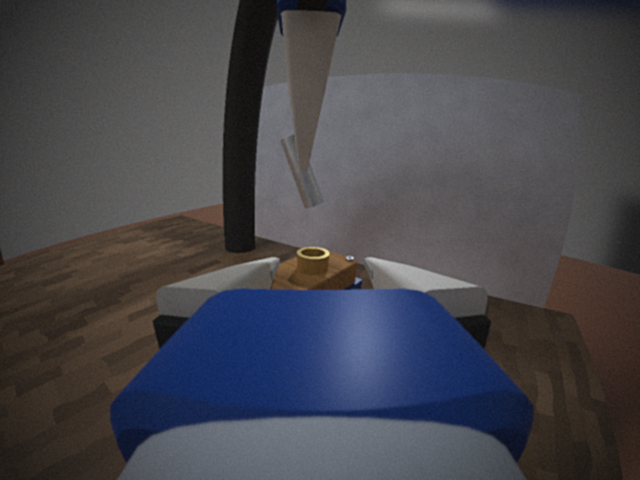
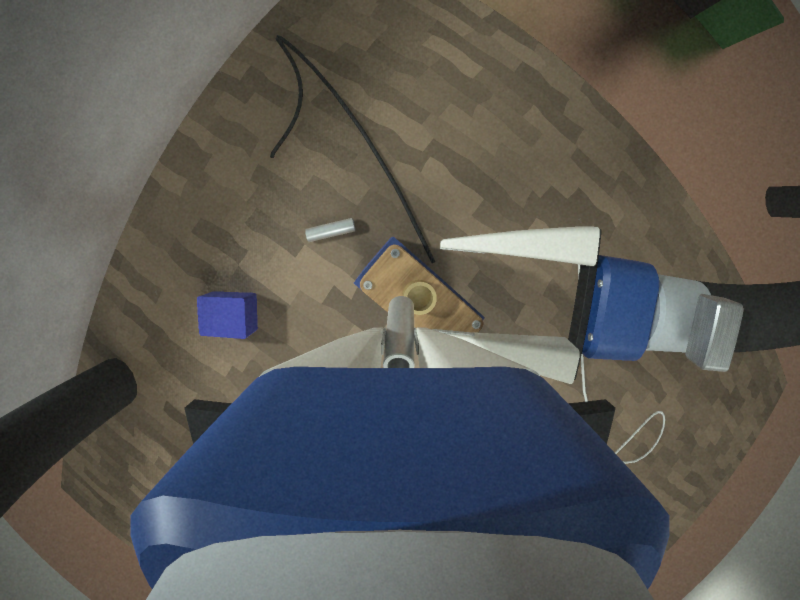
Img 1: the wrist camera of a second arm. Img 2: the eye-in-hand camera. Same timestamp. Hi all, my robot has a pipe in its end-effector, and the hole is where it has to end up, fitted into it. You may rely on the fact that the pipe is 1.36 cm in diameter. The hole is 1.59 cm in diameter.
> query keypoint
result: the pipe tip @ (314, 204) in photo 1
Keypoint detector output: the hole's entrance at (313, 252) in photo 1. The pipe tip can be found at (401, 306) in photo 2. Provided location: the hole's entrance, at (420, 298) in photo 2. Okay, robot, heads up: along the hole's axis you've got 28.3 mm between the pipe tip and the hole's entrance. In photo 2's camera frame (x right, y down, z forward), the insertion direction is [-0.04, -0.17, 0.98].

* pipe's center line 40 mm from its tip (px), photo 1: (293, 146)
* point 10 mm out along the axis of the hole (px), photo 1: (313, 237)
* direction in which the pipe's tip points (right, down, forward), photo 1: [0.33, 0.91, 0.25]
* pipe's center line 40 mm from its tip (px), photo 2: (399, 355)
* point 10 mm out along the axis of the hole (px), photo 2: (421, 301)
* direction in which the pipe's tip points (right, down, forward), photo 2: [0.03, -0.52, 0.85]
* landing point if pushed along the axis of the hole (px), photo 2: (399, 298)
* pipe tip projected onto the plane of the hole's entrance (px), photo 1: (312, 245)
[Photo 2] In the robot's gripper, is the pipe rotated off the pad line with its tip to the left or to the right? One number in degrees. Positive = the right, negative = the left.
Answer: 2
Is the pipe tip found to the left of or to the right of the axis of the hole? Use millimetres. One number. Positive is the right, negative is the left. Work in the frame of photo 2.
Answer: -12.7
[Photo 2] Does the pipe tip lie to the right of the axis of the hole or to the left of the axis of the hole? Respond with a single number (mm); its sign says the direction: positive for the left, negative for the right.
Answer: 12.7
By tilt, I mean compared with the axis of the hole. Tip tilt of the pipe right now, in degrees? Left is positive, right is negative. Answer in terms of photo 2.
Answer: -4°
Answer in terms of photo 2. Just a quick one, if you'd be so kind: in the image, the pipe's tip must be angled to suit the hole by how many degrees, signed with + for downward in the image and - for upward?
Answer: +22°
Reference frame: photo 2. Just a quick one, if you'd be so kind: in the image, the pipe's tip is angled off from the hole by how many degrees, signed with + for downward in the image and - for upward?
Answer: -22°
